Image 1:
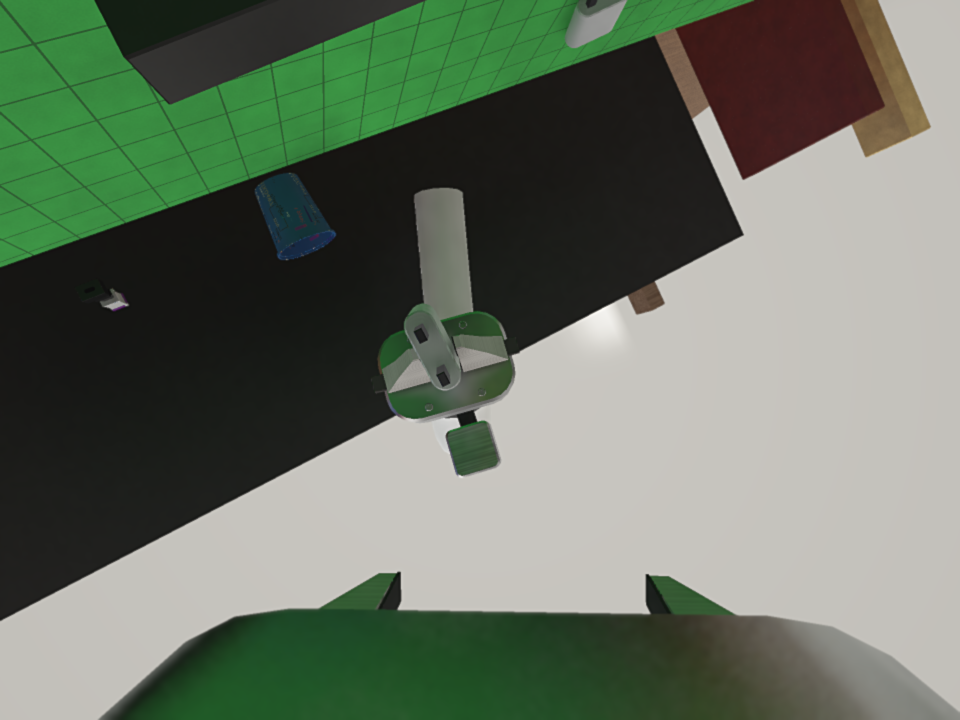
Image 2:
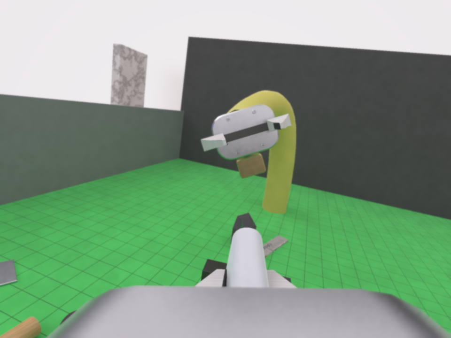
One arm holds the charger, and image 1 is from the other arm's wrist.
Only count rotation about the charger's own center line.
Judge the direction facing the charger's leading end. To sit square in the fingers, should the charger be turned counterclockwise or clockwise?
Clockwise
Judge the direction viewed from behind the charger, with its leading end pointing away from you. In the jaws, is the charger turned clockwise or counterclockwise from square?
Clockwise
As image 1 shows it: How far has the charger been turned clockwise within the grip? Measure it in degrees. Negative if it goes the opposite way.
-11
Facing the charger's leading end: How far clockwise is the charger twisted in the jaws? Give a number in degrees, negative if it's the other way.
-11
